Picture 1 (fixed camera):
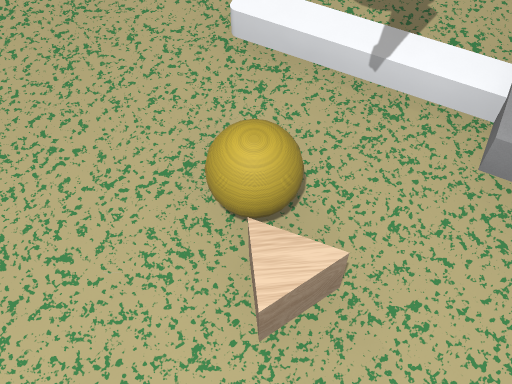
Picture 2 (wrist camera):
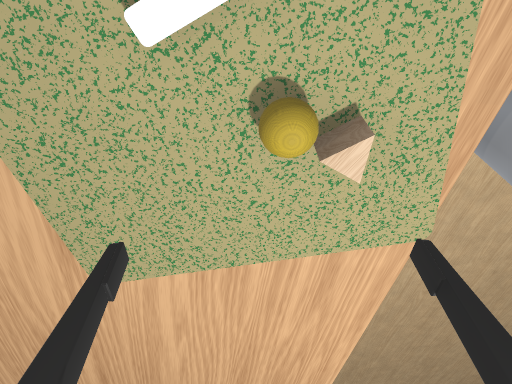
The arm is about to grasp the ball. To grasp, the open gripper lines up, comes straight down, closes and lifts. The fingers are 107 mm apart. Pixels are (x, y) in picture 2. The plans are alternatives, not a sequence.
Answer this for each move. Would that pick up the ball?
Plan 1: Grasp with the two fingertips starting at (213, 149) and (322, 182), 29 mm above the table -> No
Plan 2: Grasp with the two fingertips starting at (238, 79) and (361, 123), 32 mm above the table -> No
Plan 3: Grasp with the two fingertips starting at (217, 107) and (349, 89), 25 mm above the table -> No
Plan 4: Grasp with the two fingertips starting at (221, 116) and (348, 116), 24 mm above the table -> Yes
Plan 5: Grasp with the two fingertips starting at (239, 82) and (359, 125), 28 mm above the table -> No
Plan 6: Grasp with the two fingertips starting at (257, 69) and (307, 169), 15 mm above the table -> Yes
